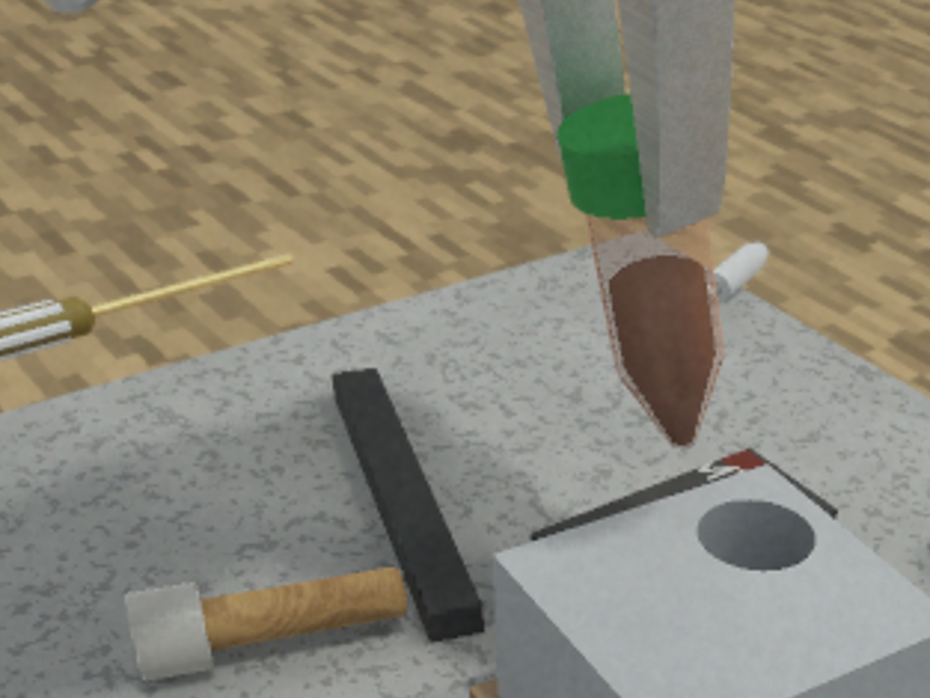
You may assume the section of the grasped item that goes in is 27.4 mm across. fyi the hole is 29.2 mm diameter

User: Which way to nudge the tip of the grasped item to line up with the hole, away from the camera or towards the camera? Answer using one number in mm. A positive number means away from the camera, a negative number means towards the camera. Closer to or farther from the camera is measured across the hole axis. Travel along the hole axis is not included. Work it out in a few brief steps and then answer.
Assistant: Leading end at (682, 441), hole at (756, 534)
Gap along the axis ≈ 2.6 mm
Pushed straight in, it lands at (682, 450)
Its miss has a component of 75.9 px away from the camera
Scale that way ≈ 2.23 px/mm
Offset = 75.9 / 2.23 = 34.0 mm
=> -34.0
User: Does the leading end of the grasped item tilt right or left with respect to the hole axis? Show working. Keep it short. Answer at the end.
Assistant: Leading end at (682, 441)
50 mm back along its center line: (654, 265)
If it were straight, that would be at (697, 260)
The difference has a component of 42.3 px left
At about 4.24 px/mm, that's 42.3 / 4.24 = 10.0 mm
Its top leans asin(10.0 / 50) = 12° that way, so its leading end points right
=> Right
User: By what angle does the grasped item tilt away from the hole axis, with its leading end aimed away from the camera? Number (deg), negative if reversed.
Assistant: 3
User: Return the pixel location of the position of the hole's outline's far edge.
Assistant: (758, 500)
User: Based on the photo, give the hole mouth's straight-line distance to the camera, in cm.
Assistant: 32.5 cm
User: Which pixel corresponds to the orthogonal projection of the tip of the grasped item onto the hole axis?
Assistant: (757, 525)
